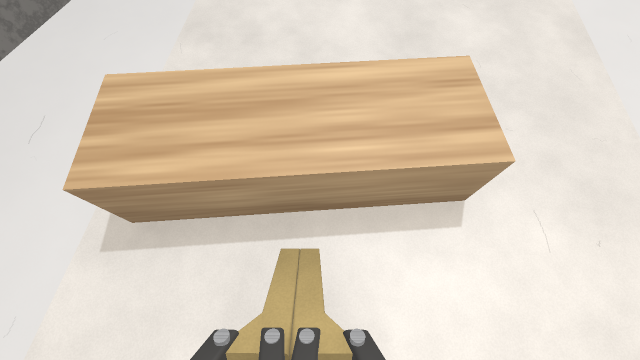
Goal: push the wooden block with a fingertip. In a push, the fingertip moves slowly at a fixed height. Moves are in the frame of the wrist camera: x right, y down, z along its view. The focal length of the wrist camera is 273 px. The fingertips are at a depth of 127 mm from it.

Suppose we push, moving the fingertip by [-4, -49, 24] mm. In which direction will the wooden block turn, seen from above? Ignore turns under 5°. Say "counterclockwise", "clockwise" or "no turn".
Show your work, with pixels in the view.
The push goes from [300, 267] to [295, 165].
In the view, it goes mostly up.
The center of mass is at [296, 141]. Projected to the push's height, it's at [298, 153].
The push's line passes through the center of mass.
Pushing up, through the center of mass, slides it with almost no turn.
Answer: no turn

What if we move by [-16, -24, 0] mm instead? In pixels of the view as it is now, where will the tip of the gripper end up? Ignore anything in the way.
[265, 216]
